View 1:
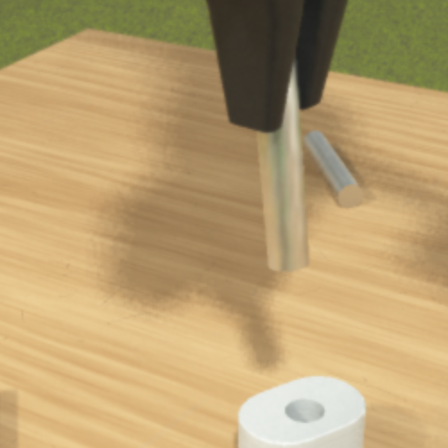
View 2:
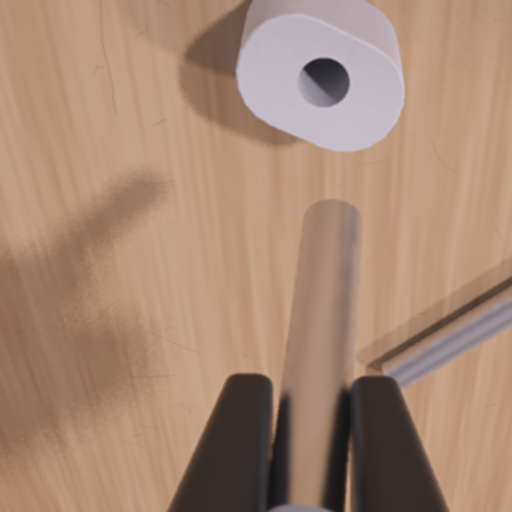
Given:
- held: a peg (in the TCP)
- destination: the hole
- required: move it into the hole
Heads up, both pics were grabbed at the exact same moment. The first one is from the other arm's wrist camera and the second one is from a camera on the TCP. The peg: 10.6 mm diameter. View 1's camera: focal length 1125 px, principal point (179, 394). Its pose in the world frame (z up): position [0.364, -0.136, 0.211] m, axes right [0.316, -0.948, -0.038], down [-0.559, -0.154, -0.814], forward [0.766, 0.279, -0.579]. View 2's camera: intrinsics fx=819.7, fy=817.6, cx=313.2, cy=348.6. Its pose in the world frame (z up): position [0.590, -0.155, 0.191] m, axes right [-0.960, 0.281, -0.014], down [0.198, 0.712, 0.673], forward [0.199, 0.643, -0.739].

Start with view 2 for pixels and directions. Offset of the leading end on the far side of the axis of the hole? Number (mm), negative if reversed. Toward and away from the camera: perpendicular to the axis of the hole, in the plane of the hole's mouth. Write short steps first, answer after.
View 2: leading end at (332, 222), hole at (323, 83)
View 1: leading end at (289, 263), hole at (304, 410)
Let g be the gap along the axis, d the offset away from view 2's camera, and s the offset to the right in view 2
s ≈ 1.8 mm
In view 2 it looks 23.3 mm out along the axis: 0.41 g + 0.91 d - 0.01 s = 23.3
In view 1 it looks 37.3 mm out along the axis: 0.81 g + 0.28 d - 0.52 s = 37.3
Solving: g = 45.4 mm, d = 5.2 mm
Answer: 5.2

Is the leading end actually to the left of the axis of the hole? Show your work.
Leading end at (332, 222), hole at (323, 83)
Gap along the axis ≈ 45.7 mm
Pushed straight in, it lands at (332, 104)
Its miss has a component of 8.5 px right
Scale that way ≈ 4.67 px/mm
Offset = 8.5 / 4.67 = 1.8 mm
Answer: no

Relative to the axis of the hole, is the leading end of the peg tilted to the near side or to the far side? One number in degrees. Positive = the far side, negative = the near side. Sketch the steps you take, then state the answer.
If it were straight, the peg would be seen about 34° from end-on
It's seen about 42° from end-on
Its back end leans 42 - 34 = 8° to the far side, so its leading end points to the near side
Answer: -8

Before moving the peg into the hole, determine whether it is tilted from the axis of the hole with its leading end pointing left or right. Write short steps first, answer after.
Leading end at (332, 222)
50 mm back along its center line: (308, 468)
If it were straight, that would be at (334, 437)
The difference has a component of 25.3 px left
At about 7.52 px/mm, that's 25.3 / 7.52 = 3.4 mm
Its back end leans asin(3.4 / 50) = 4° that way, so its leading end points right
Answer: right

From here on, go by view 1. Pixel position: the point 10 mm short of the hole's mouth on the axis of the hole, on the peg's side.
(305, 381)

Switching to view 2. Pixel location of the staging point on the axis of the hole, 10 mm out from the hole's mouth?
(323, 104)

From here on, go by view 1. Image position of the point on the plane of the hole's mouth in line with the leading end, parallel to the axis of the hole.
(286, 408)

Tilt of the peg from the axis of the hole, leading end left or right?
right

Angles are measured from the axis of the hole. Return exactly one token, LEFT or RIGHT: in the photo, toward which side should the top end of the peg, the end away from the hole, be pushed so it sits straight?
RIGHT
